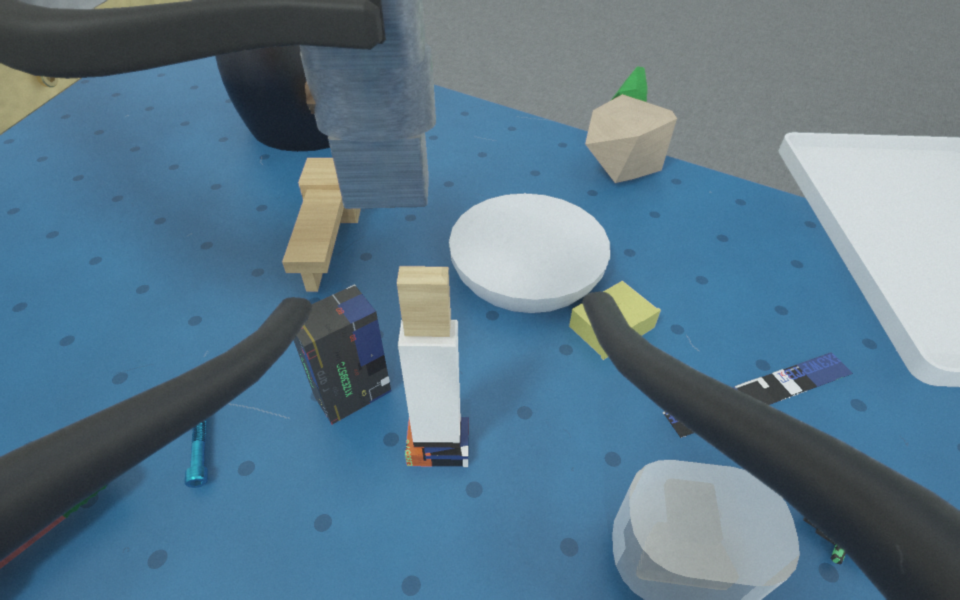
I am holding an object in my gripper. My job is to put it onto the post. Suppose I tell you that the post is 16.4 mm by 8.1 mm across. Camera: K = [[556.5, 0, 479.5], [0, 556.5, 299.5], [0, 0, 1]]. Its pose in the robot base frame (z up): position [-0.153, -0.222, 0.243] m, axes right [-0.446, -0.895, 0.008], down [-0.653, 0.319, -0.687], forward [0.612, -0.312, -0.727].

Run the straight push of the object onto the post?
Not yet. Turn the object 2° clockwise, as seen from its upper end. Move the object 8.0 mm to the right and 7.3 mm toward the viewer. Then guide it straight on.
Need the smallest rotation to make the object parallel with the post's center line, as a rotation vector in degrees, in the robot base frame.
[1, 0, 0]
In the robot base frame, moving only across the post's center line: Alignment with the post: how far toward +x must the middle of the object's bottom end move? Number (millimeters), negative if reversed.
-9.3
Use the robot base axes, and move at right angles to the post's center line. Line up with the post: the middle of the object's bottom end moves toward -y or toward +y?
-y
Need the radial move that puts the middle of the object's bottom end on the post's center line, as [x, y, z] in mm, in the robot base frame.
[-9.3, -5.5, 0.0]
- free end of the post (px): x=422, y=271
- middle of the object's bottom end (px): x=387, y=192
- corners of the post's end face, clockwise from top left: x=404, y=266, x=441, y=266, x=441, y=275, x=403, y=275
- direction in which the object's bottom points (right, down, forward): [0.00, 0.68, 0.73]
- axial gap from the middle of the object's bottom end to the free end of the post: 27.0 mm
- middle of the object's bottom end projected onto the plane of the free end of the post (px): x=396, y=258
